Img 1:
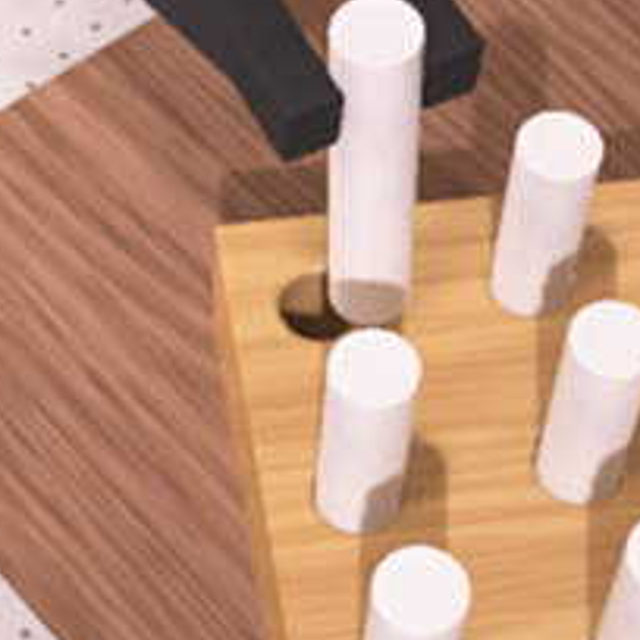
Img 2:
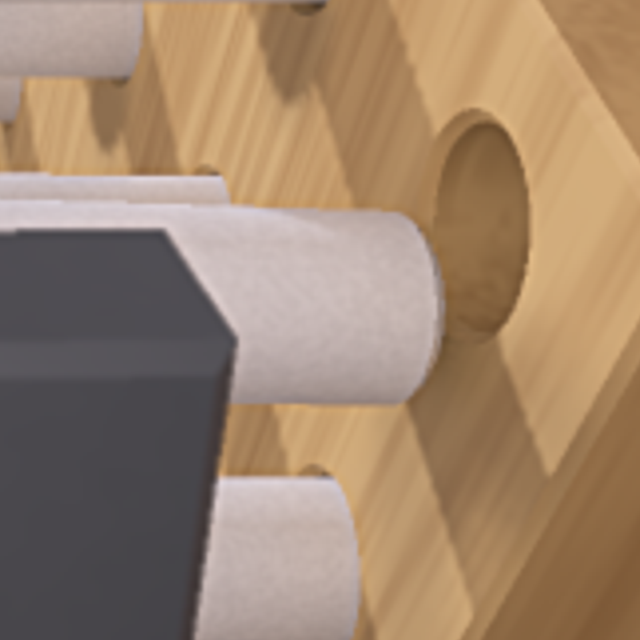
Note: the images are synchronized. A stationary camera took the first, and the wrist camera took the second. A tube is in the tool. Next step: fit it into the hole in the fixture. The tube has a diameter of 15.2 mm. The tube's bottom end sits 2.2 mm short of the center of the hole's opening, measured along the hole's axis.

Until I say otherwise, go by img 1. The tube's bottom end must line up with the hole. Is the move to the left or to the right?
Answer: left

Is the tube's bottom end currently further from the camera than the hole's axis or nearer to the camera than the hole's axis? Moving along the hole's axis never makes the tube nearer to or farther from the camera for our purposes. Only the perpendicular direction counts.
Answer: further

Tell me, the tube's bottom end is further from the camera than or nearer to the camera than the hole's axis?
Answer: further

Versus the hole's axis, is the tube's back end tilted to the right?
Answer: no

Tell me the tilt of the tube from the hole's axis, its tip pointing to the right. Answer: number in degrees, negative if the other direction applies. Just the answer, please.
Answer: 3

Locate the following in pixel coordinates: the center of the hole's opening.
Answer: (320,303)

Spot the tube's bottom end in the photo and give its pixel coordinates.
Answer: (369,294)

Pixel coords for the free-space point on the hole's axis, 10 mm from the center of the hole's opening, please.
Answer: (322,274)

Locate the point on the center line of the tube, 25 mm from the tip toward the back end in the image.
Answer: (371,218)

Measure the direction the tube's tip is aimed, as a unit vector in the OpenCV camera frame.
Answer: [-0.01, 0.57, 0.82]

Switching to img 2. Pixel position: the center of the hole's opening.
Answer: (470,227)

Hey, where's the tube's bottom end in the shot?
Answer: (399,309)

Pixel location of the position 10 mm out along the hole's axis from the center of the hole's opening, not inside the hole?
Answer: (337,226)

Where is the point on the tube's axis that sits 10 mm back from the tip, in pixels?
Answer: (275,305)

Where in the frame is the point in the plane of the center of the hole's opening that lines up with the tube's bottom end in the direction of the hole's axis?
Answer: (427,309)

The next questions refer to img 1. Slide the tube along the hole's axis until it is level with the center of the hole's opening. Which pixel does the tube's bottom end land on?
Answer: (369,300)
